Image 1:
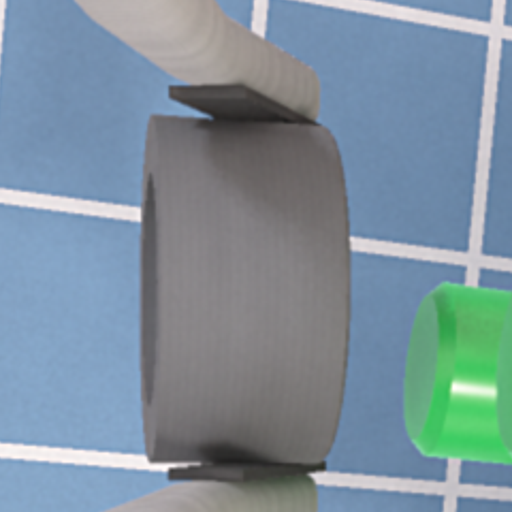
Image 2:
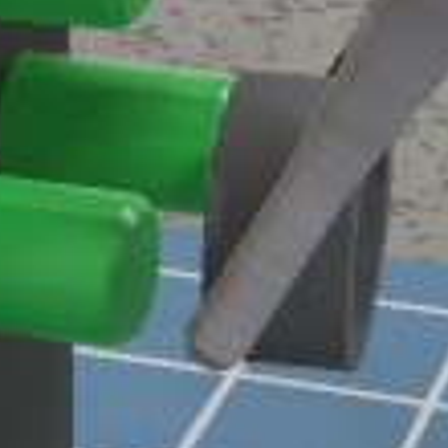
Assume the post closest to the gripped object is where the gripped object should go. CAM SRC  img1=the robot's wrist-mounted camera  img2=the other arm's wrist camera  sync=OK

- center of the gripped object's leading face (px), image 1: (322, 296)
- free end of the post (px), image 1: (420, 367)
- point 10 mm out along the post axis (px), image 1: (287, 352)
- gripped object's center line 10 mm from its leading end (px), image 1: (172, 291)
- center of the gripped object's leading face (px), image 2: (231, 216)
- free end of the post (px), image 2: (140, 274)
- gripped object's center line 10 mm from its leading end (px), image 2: (351, 226)
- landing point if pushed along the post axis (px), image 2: (126, 201)
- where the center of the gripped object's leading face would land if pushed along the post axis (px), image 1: (450, 313)

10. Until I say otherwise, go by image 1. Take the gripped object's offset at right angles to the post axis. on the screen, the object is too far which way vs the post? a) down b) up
b

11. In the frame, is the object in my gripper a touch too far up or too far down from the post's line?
up

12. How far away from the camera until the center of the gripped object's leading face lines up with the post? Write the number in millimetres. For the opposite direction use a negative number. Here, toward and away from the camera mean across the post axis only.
8

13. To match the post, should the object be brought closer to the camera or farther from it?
Farther

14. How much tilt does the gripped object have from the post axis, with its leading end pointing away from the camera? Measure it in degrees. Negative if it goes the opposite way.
1

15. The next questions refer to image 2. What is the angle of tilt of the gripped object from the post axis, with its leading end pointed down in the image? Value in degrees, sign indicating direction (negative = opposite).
3
